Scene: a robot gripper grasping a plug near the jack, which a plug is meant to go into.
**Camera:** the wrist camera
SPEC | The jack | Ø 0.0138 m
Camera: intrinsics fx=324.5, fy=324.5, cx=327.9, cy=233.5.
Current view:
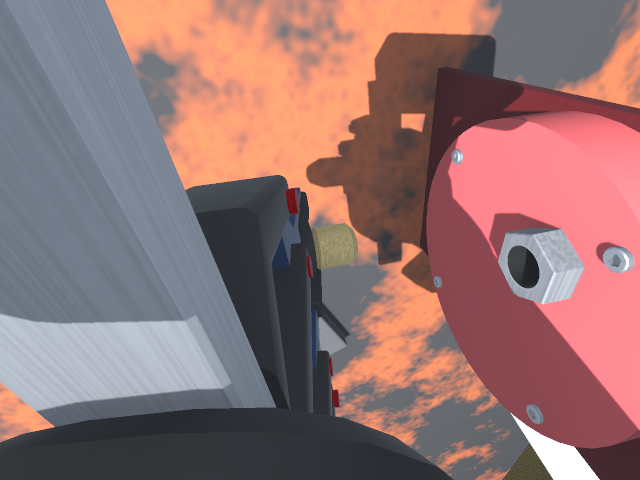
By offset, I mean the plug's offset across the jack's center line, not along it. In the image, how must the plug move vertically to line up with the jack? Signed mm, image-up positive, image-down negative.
-17.6 mm
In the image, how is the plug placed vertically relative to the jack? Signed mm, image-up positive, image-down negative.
+17.6 mm
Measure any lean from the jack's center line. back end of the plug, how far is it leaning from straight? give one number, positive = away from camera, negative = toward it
-5.5°
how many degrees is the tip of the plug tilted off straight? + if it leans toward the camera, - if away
-5.5°
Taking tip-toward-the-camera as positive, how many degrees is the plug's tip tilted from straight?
-5.5 degrees
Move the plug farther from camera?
No
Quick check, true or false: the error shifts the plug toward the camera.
False
